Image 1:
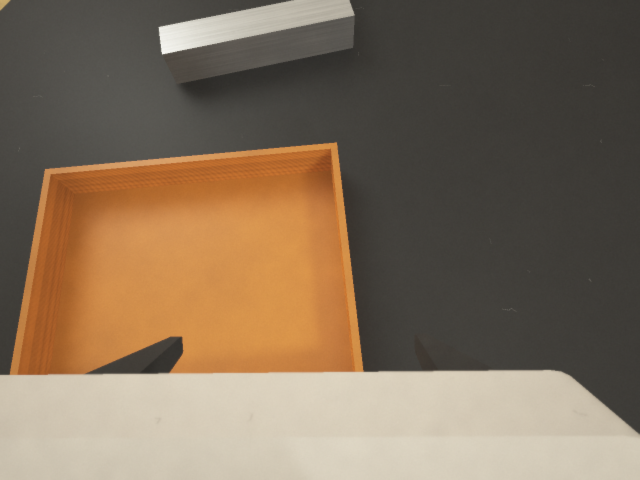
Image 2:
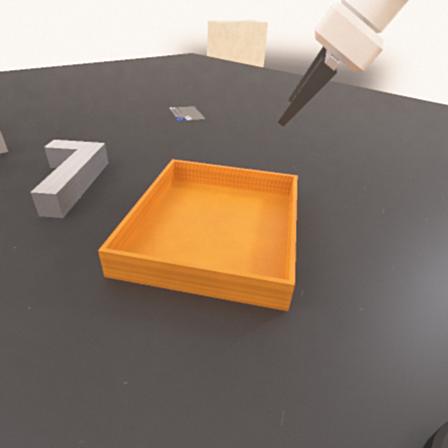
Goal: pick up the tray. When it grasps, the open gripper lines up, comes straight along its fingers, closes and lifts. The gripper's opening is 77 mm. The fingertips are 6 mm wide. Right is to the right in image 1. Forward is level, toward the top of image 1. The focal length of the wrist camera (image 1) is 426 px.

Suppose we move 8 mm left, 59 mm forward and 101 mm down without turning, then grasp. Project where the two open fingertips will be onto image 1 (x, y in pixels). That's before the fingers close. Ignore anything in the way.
(237, 266) and (364, 264)

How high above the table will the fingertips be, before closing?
7 mm

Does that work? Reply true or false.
true
